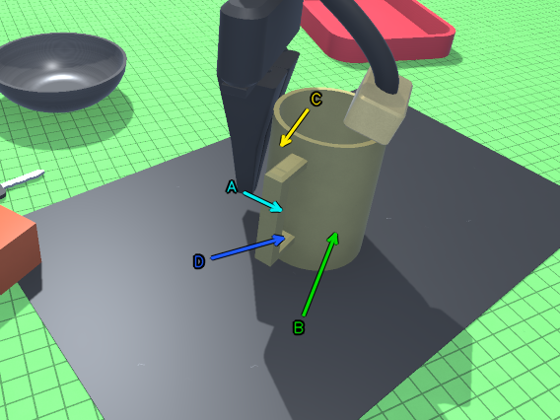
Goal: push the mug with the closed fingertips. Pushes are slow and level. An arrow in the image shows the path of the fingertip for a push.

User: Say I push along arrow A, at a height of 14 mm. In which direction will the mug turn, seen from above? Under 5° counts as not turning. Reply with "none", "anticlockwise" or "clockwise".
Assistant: none
